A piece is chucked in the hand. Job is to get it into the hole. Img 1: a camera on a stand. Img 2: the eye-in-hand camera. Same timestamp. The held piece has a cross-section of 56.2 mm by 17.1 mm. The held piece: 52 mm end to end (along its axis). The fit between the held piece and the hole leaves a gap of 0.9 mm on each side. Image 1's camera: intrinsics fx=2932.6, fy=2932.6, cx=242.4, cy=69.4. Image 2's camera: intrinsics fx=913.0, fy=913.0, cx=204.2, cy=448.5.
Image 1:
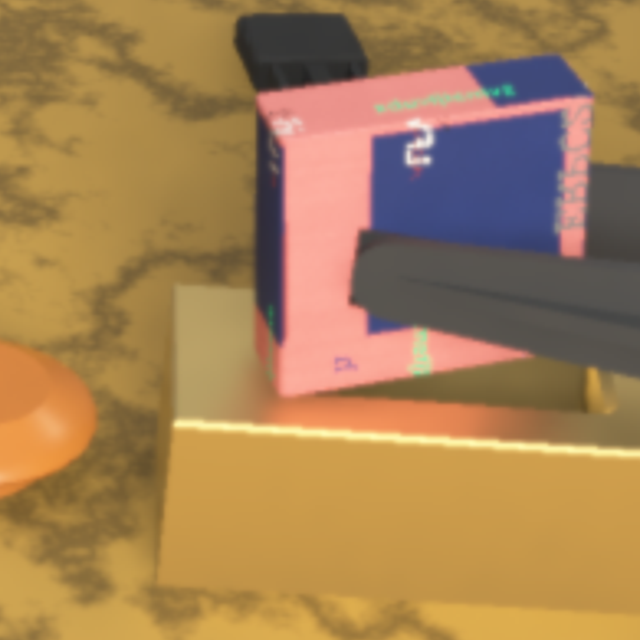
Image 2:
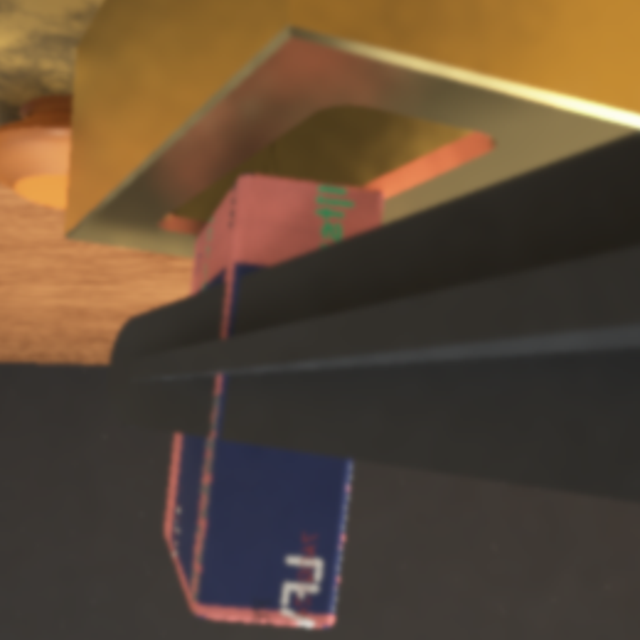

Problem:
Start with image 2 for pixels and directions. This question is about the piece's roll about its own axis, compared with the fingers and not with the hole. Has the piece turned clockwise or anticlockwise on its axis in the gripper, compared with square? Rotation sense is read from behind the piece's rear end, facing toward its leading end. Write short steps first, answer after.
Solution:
Across its leading end, its midline runs from (213, 213) to (329, 228)
Square in the fingers, that would run from (222, 209) to (318, 231)
So it's rolled about 25° anticlockwise
Final answer: Anticlockwise
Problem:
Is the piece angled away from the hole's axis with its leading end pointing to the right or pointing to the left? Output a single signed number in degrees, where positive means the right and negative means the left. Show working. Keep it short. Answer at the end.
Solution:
Leading end at (271, 220)
50 mm back along its center line: (233, 560)
If it were straight, that would be at (249, 567)
The difference has a component of 16.8 px to the left
At about 6.85 px/mm, that's 16.8 / 6.85 = 2.5 mm
Its rear end leans asin(2.5 / 50) = 3° that way, so its leading end points to the right
Final answer: +3
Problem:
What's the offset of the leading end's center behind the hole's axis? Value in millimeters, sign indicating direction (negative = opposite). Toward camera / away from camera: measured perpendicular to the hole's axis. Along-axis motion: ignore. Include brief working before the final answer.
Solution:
Image 2: leading end at (271, 220), hole at (296, 192)
Image 1: leading end at (416, 348), hole at (443, 367)
Let g be the gap along the axis, d the offset away from image 2's camera, and s the offset to the right in image 2
s ≈ -3.2 mm
In image 2 it looks 4.0 mm out along the axis: 0.96 g + 0.29 d = 4.0
In image 1 it looks -5.3 mm across the axis (right is positive): -0.82 d + 0.58 s = -5.3
Solving: g = 2.9 mm, d = 4.2 mm
Final answer: +4.2
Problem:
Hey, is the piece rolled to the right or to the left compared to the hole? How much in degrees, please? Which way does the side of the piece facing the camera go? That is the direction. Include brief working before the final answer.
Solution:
Across its leading end, its midline runs from (213, 213) to (329, 228)
Matched to the hole, that would run from (217, 210) to (324, 230)
So it's rolled about 15° to the left
Final answer: Left, 15 degrees
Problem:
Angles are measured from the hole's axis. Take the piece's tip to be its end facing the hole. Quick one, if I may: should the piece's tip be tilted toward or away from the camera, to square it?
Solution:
Away
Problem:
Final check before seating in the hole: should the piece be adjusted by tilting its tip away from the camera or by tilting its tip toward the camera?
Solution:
It should be adjusted by tilting its tip 5° away from the camera.
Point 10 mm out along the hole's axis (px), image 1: (450, 320)
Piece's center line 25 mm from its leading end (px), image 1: (420, 228)
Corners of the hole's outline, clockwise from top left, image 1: (280, 327), (595, 348), (609, 408), (284, 386)
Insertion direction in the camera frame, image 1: [-0.10, 0.88, 0.47]
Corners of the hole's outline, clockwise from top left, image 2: (165, 226), (341, 109), (487, 142), (268, 243)
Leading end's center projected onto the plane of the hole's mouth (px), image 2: (273, 200)
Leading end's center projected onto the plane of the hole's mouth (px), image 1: (414, 361)
